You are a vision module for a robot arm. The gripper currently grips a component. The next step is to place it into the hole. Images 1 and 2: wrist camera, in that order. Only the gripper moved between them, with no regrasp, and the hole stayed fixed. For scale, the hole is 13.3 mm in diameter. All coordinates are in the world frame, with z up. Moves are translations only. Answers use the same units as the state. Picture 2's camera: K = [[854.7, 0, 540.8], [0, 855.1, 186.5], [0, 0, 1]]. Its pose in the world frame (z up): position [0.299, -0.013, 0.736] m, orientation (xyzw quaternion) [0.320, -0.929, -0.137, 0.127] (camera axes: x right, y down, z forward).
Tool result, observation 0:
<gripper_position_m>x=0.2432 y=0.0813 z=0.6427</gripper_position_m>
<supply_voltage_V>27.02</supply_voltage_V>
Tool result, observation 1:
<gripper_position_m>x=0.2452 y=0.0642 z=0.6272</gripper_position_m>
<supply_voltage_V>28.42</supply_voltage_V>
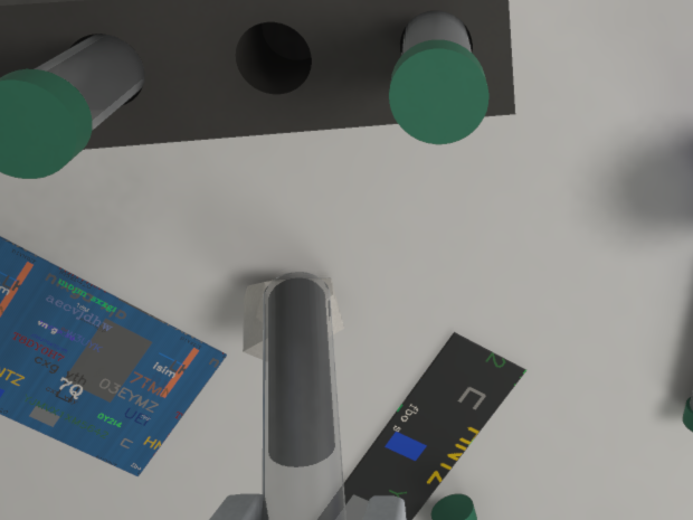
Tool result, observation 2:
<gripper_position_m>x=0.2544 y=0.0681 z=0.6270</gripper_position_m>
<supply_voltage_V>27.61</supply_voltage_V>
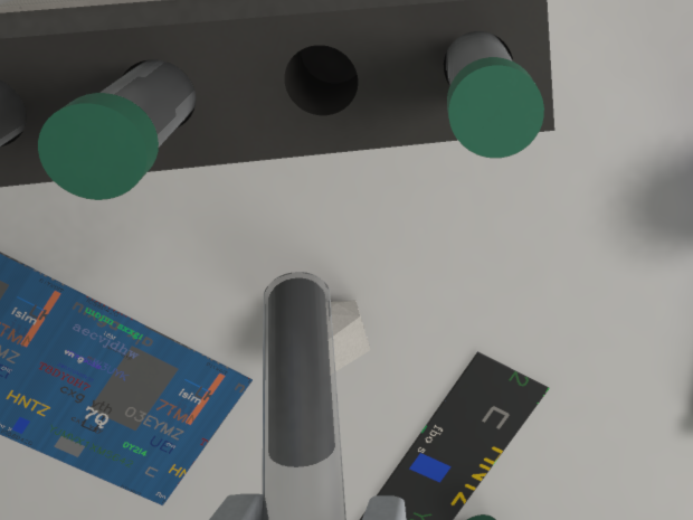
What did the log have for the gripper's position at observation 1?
x=0.2452 y=0.0642 z=0.6272
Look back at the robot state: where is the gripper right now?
x=0.2544 y=0.0681 z=0.6270
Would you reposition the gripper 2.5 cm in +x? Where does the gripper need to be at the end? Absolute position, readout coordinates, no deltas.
x=0.2794 y=0.0681 z=0.6270
